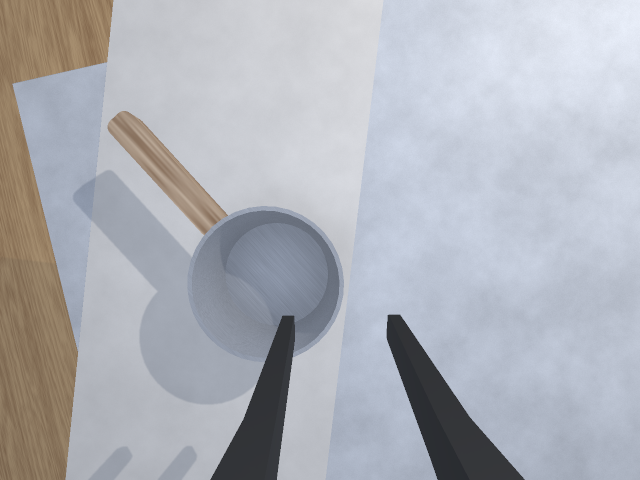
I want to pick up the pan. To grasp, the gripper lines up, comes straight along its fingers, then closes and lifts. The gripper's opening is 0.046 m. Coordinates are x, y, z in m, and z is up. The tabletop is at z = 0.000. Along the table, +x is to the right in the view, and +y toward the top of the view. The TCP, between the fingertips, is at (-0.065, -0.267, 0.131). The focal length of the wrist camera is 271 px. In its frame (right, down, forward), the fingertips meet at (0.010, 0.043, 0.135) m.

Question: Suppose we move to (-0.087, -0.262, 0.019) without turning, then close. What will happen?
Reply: A finger hits the pan on the way in.

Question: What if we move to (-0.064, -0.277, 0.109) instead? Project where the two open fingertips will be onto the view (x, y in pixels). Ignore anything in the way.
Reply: (301, 329) and (380, 329)

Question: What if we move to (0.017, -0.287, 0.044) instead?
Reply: (404, 315) and (460, 314)
